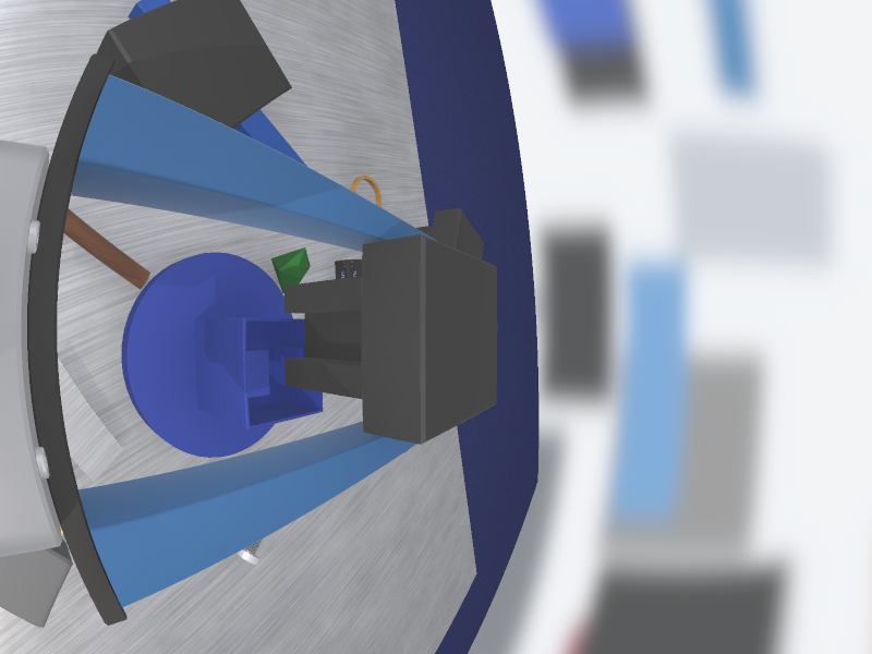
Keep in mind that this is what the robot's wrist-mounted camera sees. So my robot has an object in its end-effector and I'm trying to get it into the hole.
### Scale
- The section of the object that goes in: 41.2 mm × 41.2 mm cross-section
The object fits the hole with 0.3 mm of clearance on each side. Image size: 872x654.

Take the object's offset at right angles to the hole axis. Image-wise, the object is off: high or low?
High
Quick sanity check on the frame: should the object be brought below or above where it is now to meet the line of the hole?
Below
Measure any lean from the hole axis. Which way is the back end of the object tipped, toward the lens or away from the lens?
Toward the lens
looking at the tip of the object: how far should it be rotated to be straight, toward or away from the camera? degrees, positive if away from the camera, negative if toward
-3°
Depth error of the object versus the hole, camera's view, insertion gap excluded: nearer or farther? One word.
farther
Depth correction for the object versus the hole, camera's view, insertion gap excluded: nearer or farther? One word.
nearer
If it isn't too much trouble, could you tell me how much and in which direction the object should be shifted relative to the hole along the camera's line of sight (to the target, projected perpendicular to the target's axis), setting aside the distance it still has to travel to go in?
14.8 mm toward the camera
